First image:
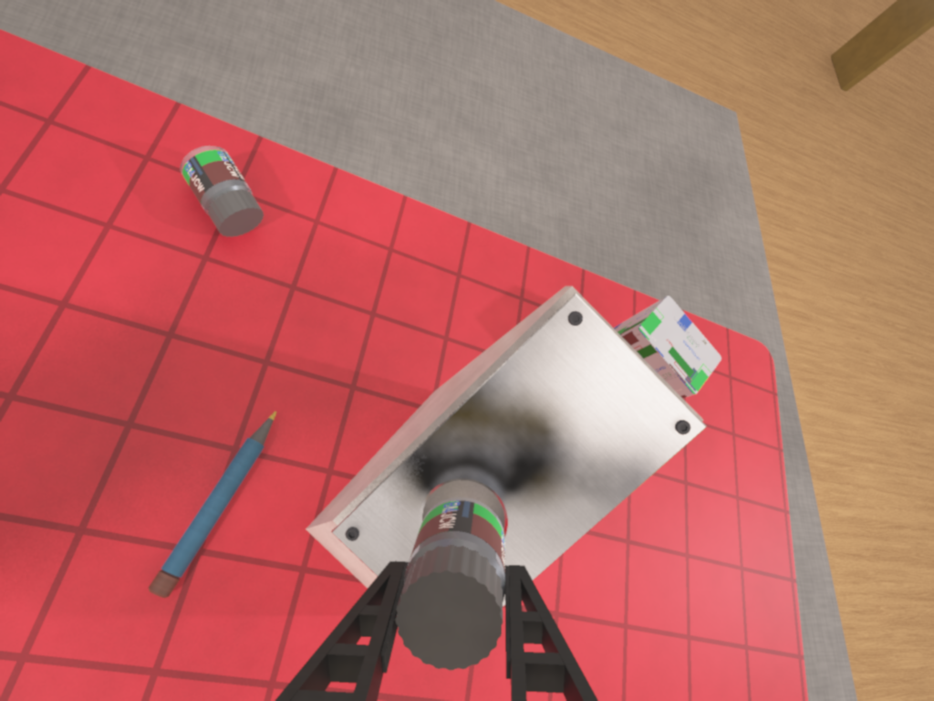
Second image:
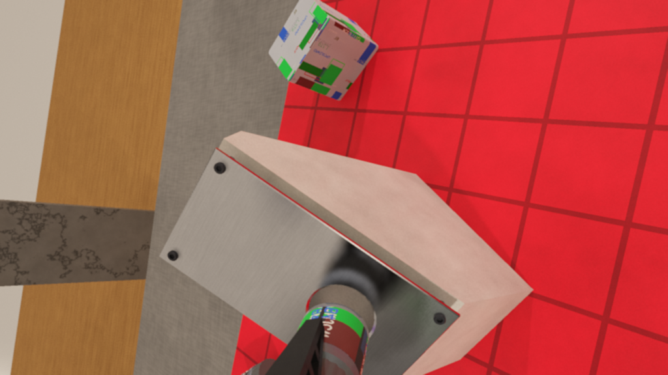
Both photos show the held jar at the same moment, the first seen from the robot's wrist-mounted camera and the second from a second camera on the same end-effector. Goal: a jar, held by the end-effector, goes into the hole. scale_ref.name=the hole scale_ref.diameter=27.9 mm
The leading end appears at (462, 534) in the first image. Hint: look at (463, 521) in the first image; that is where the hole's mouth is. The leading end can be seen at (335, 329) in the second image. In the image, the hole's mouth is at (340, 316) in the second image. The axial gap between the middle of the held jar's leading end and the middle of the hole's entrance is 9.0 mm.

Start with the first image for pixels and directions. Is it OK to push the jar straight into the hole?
Yes. It's lined up and straight, so slide it straight in.
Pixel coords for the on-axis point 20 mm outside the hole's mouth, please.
(458, 552)
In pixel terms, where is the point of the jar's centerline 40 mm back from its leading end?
(449, 615)
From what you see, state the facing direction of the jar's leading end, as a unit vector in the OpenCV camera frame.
[0.07, -0.13, 0.99]
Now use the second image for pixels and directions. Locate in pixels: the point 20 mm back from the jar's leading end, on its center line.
(323, 365)
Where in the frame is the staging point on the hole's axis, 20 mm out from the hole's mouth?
(329, 348)
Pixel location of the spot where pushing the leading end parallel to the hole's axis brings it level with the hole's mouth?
(340, 315)
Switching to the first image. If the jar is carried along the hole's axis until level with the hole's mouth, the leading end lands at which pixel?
(464, 521)
